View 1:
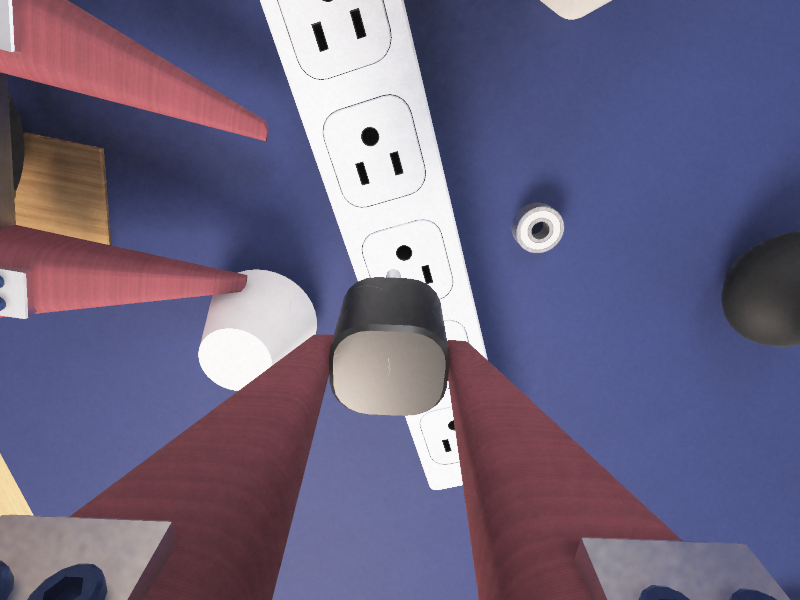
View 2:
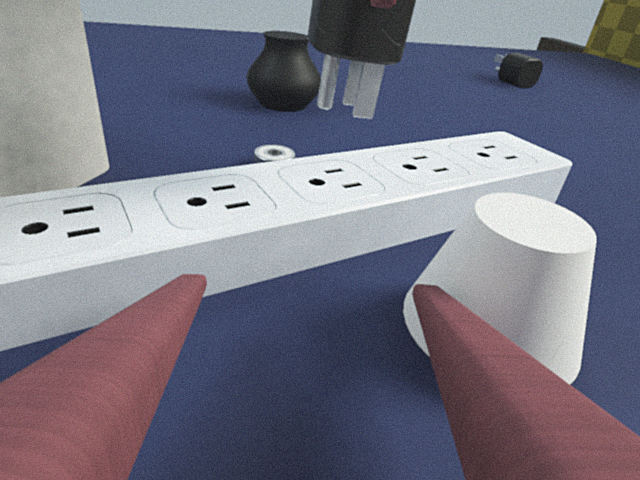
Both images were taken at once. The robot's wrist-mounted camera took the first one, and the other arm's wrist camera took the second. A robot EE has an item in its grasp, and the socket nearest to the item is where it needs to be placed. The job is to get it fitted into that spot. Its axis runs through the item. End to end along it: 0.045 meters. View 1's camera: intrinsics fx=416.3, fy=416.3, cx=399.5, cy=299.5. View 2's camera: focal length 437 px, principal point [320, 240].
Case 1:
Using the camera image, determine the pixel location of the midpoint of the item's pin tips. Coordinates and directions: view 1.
[392, 291]
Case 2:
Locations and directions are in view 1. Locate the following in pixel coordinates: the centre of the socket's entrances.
[408, 266]
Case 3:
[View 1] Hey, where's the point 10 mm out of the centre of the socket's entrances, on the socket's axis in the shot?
[408, 275]
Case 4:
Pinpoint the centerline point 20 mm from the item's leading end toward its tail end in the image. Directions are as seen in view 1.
[391, 322]
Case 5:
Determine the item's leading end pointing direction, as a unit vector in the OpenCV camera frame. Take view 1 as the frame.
[0.01, -0.46, 0.89]
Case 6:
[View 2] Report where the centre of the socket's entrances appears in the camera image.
[330, 179]
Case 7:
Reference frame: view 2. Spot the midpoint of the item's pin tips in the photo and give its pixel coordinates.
[341, 109]
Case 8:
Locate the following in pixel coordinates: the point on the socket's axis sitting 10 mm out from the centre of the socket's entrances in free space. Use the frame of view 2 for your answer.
[334, 154]
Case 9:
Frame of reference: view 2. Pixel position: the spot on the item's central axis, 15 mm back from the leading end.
[351, 60]
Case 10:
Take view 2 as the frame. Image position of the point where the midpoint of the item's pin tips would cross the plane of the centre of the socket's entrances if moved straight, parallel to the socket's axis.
[331, 186]
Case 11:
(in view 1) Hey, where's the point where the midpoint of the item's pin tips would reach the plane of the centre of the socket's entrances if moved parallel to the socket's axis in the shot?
[394, 264]
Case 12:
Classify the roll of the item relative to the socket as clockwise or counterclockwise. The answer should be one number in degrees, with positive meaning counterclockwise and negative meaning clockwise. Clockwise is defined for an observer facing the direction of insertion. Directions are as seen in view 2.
-19
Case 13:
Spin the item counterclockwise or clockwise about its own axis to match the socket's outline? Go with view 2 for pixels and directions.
counterclockwise
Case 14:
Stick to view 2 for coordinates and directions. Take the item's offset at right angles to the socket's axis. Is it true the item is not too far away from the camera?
Yes
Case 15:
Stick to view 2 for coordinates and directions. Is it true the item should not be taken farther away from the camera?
No
